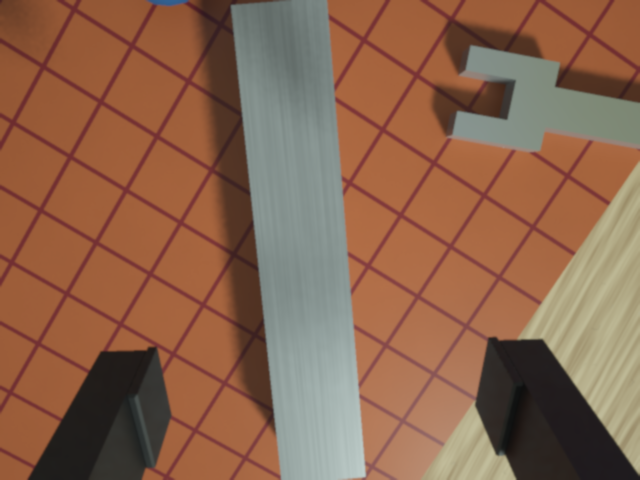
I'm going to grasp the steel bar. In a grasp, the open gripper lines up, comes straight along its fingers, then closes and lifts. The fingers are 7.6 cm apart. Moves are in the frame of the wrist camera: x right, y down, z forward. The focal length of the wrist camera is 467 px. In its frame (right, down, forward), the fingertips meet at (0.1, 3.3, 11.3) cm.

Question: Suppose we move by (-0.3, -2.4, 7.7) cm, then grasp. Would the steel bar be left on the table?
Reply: No

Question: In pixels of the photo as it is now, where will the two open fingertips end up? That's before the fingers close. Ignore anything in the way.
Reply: (220, 263) and (407, 258)
